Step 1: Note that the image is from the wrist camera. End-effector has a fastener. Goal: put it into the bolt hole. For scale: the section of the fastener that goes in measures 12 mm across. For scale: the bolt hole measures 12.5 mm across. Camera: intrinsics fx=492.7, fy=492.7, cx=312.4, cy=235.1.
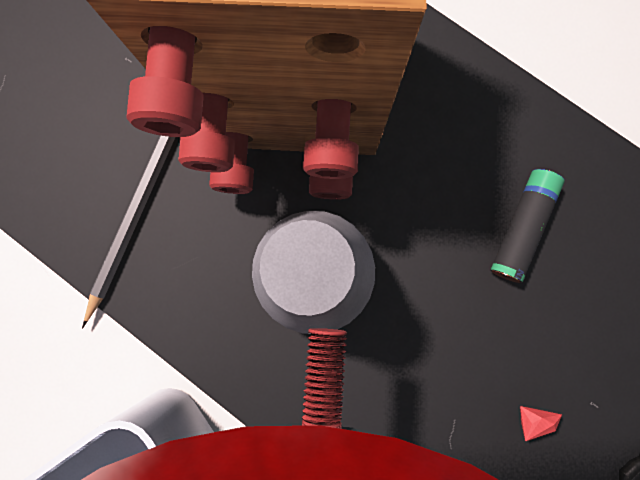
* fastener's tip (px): [327, 330]
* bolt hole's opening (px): [335, 48]
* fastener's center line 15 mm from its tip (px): [324, 381]
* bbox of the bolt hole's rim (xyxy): [311, 36, 359, 59]
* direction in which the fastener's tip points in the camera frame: [0.07, -0.99, 0.11]
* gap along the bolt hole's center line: 75.0 mm
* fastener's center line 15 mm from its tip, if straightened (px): [324, 381]
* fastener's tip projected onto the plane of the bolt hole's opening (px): [342, 89]

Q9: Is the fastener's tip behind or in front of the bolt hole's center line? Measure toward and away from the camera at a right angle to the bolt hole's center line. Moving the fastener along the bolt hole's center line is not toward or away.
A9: behind

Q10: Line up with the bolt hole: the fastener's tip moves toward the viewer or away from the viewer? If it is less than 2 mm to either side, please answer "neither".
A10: toward

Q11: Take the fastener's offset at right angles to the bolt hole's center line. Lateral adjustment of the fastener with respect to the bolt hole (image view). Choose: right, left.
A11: Left

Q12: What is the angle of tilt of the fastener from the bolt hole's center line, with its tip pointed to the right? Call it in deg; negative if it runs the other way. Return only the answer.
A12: 0

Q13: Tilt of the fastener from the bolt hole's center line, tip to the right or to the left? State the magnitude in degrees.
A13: 0°
